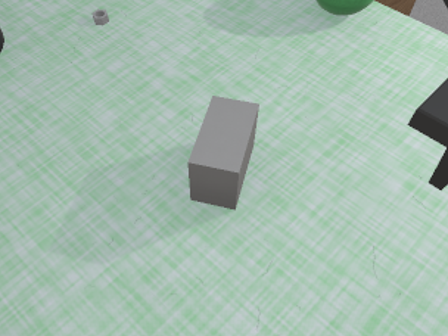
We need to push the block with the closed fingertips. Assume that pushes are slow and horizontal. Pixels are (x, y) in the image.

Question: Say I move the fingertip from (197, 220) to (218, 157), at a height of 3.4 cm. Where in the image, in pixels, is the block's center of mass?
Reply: (224, 153)

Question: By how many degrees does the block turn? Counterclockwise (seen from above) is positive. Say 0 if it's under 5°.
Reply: 0
